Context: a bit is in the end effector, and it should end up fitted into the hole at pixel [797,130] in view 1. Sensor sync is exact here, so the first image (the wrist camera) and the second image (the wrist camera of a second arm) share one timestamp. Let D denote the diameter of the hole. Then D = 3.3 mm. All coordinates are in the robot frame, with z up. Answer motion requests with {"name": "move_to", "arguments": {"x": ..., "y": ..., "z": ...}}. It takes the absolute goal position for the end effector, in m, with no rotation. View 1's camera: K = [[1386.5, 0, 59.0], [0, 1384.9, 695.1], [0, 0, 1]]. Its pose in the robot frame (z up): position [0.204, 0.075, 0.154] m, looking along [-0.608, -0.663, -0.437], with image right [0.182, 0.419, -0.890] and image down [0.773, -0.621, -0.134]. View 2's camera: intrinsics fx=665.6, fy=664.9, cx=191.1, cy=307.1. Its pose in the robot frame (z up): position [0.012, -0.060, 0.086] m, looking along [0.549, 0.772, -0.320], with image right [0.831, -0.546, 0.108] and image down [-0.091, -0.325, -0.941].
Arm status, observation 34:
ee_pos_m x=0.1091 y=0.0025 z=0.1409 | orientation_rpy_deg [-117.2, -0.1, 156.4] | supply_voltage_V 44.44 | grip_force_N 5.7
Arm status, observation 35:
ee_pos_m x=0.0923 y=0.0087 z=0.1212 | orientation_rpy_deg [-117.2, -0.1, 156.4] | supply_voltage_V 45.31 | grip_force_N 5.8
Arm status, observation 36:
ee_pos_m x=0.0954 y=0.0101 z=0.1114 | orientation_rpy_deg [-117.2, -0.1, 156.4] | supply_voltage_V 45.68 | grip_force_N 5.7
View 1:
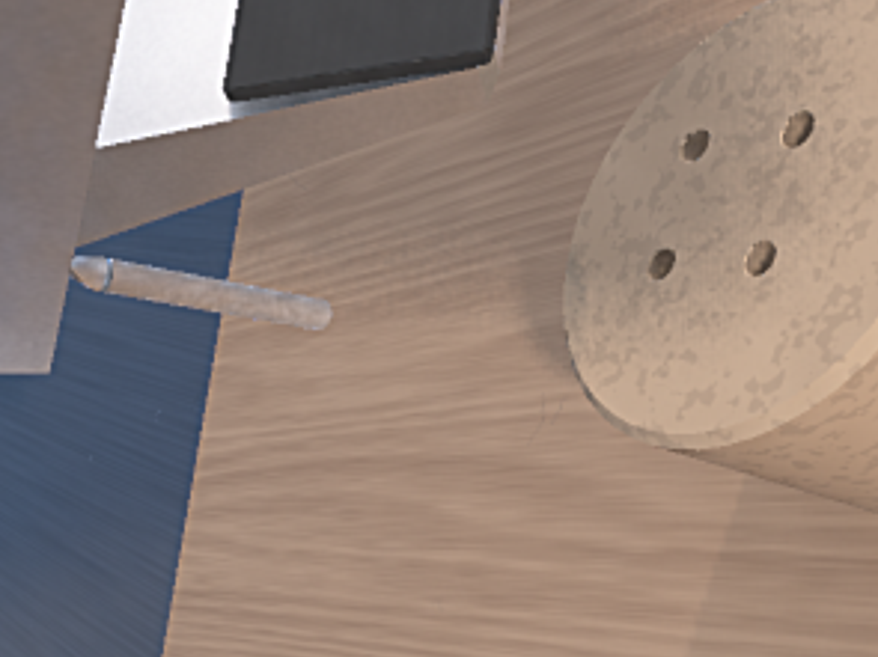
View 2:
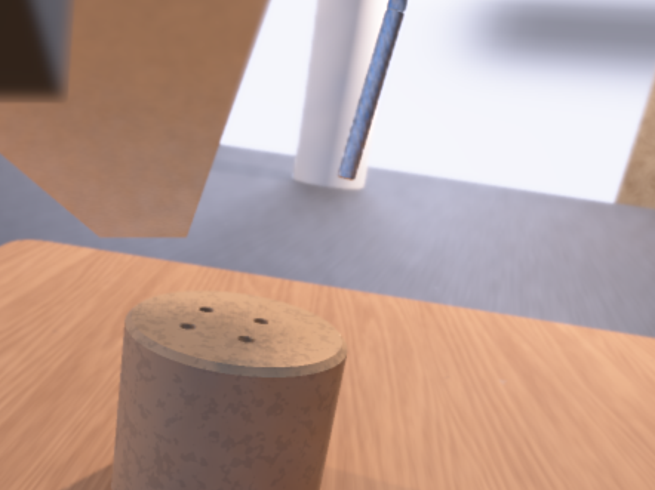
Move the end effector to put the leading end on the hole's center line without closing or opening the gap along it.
{"name": "move_to", "arguments": {"x": 0.0954, "y": 0.0431, "z": 0.1114}}
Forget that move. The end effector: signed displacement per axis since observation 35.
x=0.0031 y=0.0014 z=-0.0098
